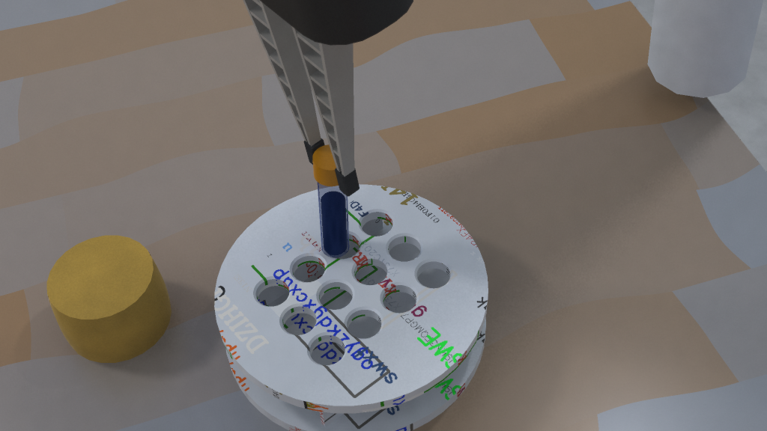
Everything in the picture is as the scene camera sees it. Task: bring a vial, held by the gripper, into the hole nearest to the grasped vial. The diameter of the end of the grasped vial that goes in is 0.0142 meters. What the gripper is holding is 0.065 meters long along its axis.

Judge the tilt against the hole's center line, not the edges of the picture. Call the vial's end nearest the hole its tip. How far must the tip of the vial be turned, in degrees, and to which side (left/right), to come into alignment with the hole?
3 degrees, right
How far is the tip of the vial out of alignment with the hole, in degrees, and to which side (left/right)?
3 degrees, left
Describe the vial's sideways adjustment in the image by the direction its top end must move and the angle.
Left, 3°
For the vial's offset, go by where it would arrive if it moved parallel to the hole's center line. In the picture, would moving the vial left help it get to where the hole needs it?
No
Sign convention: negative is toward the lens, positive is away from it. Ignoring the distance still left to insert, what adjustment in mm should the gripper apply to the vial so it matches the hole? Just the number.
2.1
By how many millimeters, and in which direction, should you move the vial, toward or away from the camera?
2.1 mm away from the camera
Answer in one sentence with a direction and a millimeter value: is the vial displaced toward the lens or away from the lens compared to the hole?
It is displaced 2.1 mm toward the lens.
